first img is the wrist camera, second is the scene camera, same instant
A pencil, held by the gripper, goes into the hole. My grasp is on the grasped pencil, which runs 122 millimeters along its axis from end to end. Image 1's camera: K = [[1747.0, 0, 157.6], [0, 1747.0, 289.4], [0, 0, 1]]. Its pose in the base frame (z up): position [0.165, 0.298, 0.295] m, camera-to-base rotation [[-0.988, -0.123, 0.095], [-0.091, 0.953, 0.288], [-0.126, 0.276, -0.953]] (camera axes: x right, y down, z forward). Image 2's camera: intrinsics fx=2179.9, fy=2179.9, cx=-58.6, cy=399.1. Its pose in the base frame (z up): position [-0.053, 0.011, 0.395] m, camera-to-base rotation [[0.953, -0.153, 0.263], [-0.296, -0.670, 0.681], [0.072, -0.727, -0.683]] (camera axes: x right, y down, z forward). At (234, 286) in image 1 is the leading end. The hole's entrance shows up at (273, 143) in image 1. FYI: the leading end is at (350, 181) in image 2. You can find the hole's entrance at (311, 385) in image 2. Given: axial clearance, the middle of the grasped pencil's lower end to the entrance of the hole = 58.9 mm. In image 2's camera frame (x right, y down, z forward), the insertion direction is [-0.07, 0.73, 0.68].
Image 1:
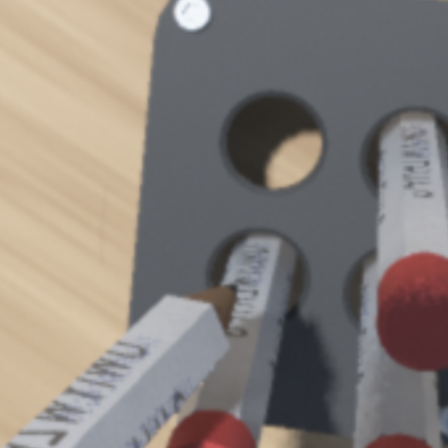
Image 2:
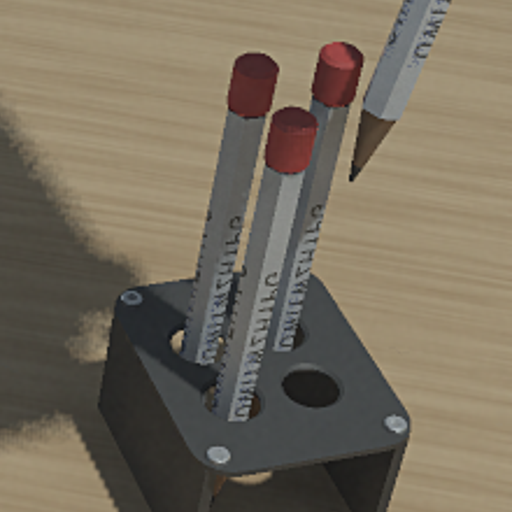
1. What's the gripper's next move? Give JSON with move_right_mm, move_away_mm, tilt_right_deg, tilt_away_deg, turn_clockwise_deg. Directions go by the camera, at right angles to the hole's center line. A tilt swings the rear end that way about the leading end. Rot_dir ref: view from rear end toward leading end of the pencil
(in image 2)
{"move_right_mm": 2.9, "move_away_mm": -4.7, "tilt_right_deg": -8, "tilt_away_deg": -8, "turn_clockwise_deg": 0}

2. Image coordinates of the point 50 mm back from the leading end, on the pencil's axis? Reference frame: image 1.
(87, 439)

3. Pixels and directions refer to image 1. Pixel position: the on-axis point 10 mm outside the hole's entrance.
(268, 157)

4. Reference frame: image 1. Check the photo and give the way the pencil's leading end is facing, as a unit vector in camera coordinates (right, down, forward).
[0.31, -0.28, 0.91]

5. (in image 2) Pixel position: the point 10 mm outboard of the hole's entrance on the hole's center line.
(319, 355)

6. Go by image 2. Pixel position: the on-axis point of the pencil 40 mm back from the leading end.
(414, 29)

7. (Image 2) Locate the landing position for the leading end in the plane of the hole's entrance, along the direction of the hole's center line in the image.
(303, 370)

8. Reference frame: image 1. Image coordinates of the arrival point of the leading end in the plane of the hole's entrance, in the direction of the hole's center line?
(267, 179)
